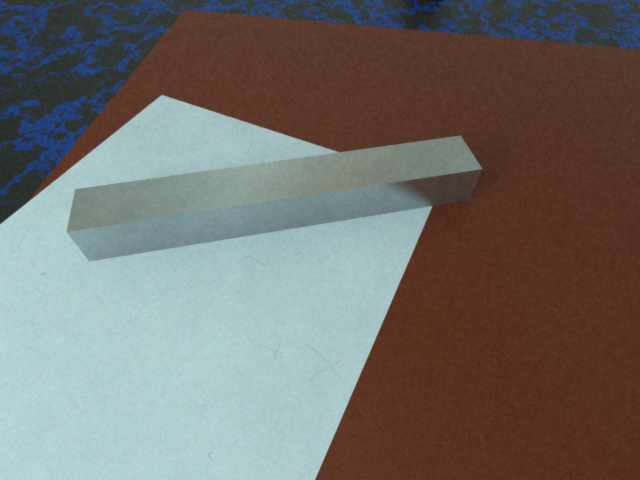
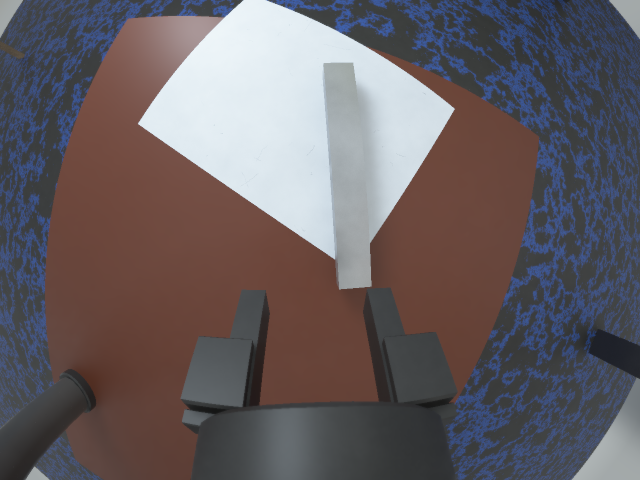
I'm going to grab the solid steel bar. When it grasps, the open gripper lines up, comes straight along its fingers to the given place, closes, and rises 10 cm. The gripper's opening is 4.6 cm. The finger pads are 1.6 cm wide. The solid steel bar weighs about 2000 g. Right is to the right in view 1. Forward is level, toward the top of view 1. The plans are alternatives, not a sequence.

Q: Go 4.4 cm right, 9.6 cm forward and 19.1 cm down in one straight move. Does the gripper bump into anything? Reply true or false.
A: true

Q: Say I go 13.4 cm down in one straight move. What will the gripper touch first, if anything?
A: Nothing

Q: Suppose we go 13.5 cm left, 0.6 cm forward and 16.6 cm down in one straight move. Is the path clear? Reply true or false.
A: false

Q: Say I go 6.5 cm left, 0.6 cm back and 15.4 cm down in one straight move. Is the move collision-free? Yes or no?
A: No
